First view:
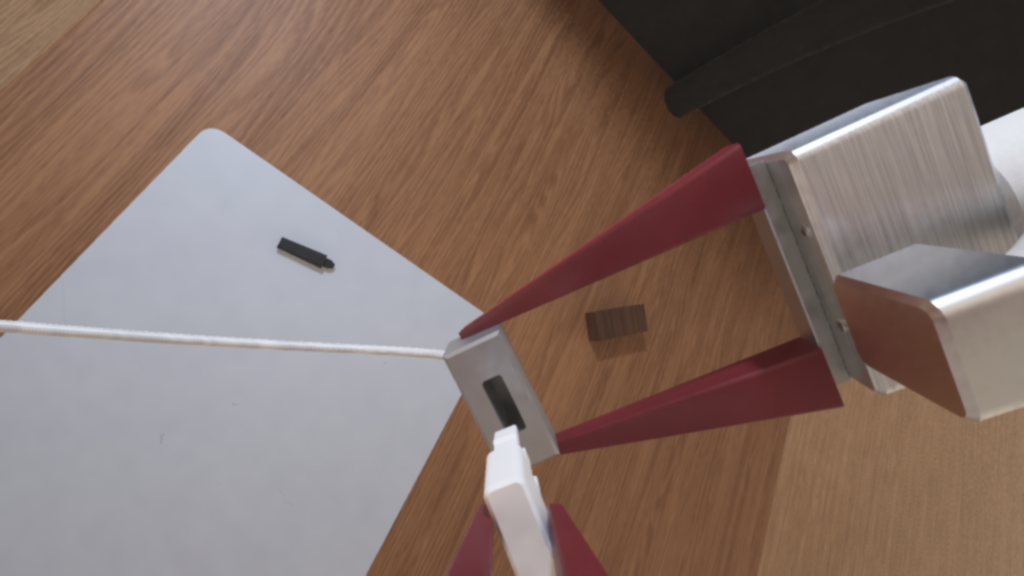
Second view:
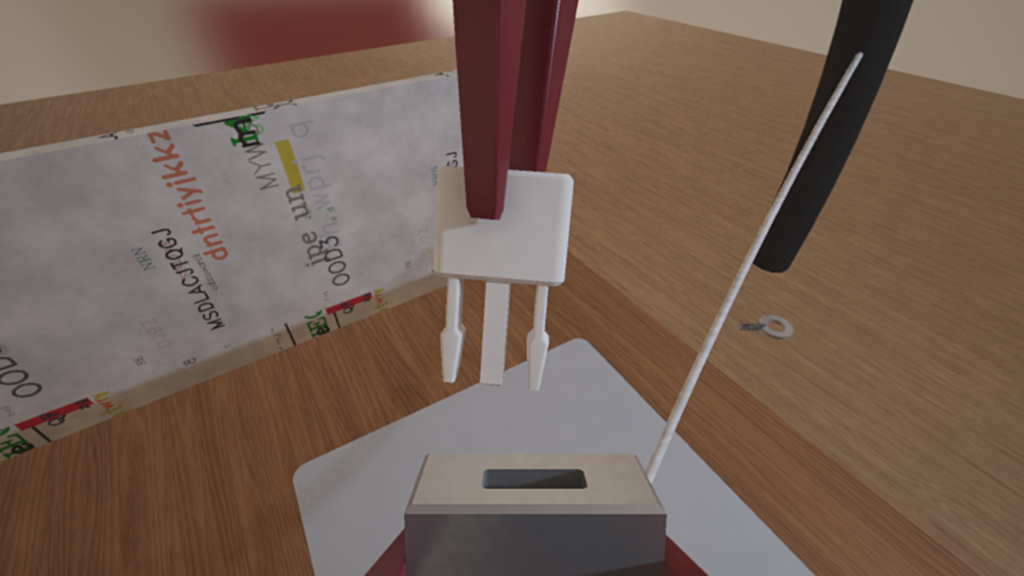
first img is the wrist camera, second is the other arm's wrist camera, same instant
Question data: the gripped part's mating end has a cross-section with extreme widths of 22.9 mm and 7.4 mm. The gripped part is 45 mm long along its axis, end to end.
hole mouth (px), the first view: (504, 405)
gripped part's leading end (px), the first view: (516, 457)
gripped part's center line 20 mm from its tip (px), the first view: (518, 485)
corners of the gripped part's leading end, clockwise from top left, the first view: (494, 432), (515, 424), (538, 481), (517, 490)
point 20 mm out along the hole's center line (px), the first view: (504, 428)
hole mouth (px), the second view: (534, 478)
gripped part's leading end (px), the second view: (492, 379)
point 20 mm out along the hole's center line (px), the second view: (534, 395)
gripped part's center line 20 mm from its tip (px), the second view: (498, 290)
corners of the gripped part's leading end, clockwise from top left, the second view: (449, 369), (539, 377), (538, 390), (442, 381)
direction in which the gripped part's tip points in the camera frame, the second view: [-0.07, 0.98, 0.19]
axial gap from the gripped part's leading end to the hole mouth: 23.5 mm
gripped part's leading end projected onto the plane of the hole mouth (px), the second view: (493, 478)
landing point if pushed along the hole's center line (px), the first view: (514, 427)
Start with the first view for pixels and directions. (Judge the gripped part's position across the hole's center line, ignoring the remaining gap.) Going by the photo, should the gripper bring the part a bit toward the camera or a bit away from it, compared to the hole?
A bit toward the camera, 8.6 mm.
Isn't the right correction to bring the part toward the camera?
Yes
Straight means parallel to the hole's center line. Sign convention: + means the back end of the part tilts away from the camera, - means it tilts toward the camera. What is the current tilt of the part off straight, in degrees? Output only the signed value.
-5
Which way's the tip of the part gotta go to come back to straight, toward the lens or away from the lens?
Toward
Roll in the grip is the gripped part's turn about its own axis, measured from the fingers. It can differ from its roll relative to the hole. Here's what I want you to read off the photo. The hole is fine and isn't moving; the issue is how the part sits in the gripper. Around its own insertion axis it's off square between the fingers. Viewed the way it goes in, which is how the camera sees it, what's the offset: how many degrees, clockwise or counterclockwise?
22 degrees counterclockwise
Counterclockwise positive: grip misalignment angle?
+22°
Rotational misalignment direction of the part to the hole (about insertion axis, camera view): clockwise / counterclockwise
clockwise
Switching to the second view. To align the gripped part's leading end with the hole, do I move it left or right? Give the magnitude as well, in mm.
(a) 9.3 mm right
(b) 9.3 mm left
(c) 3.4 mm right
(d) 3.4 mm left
a
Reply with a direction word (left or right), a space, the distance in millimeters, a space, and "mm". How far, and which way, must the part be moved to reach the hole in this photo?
right 9.3 mm
